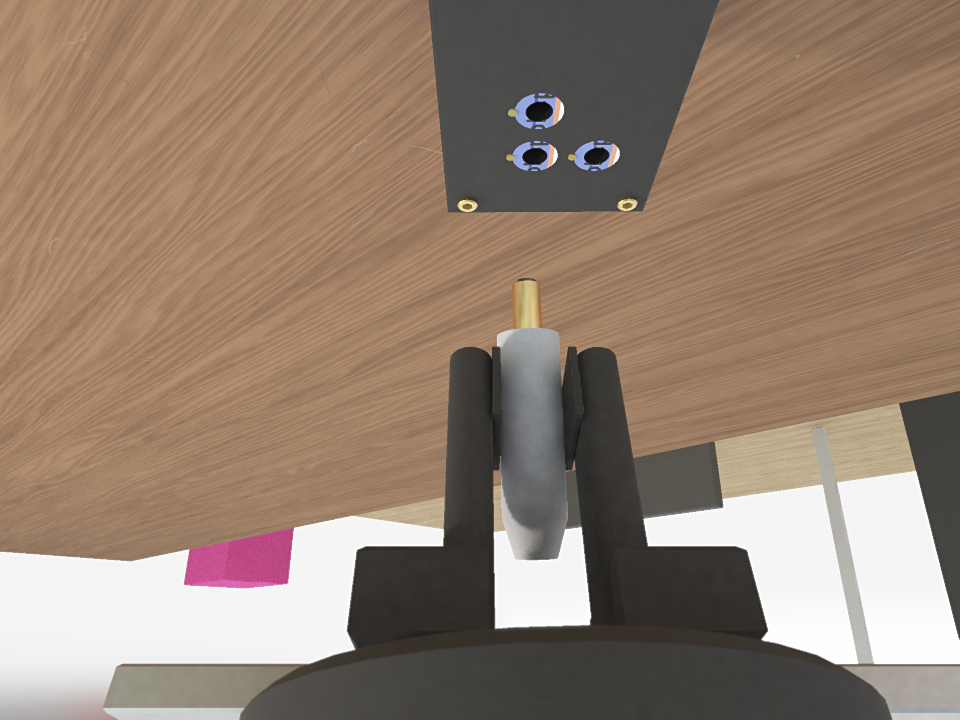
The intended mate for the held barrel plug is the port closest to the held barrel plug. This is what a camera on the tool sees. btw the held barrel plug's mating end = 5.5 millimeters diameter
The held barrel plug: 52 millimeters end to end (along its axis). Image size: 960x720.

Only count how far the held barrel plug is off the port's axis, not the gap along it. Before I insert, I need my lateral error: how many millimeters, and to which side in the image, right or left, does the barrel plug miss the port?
4 mm, left

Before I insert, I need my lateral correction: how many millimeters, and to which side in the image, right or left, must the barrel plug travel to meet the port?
4 mm, right

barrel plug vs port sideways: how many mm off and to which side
4 mm, left

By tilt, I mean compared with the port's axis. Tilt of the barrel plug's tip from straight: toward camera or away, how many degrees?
Toward, 10.7°

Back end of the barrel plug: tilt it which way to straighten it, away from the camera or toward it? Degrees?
Toward the camera, 10.7°
